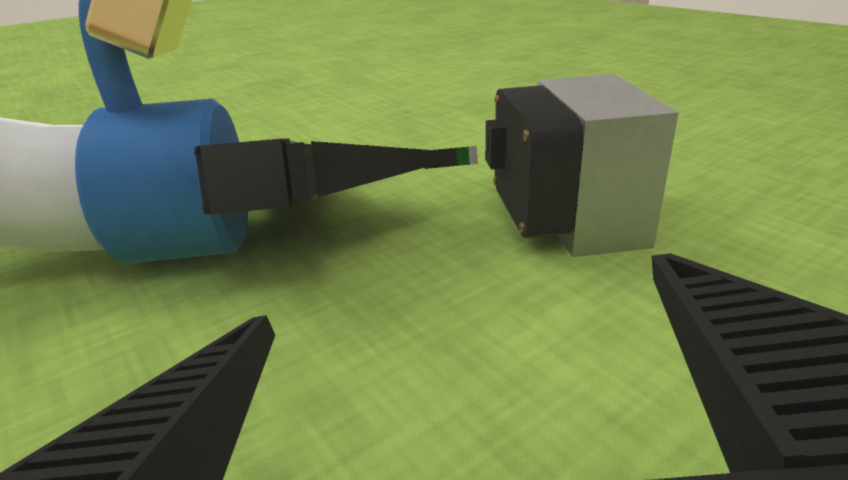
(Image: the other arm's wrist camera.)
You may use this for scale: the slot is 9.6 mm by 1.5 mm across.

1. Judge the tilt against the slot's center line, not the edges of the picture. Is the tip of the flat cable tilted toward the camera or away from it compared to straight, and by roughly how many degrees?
Away from the camera, 6°

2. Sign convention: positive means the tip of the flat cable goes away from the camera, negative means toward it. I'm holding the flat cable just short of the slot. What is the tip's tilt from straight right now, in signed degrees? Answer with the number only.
6

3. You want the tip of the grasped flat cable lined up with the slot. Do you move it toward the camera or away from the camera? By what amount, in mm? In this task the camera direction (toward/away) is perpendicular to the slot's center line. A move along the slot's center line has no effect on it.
Unclear from this view: probably between 6.0 mm toward and 4.0 mm away. I'd look again from closer, or from another side.

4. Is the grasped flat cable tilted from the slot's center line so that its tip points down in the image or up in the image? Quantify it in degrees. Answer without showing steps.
0°

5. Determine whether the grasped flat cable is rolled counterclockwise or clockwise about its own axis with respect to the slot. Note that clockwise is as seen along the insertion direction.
counterclockwise

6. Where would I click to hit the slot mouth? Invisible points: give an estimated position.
[487, 145]

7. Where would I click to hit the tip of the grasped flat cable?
[477, 154]

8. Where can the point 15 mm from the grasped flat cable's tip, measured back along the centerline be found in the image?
[446, 157]

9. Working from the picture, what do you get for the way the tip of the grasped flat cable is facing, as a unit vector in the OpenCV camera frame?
[0.98, -0.12, 0.18]

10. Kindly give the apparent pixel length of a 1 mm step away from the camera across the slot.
0.4

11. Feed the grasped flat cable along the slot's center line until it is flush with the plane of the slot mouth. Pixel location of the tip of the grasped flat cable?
[487, 153]

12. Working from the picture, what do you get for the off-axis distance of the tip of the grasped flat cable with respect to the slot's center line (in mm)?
4.8 mm
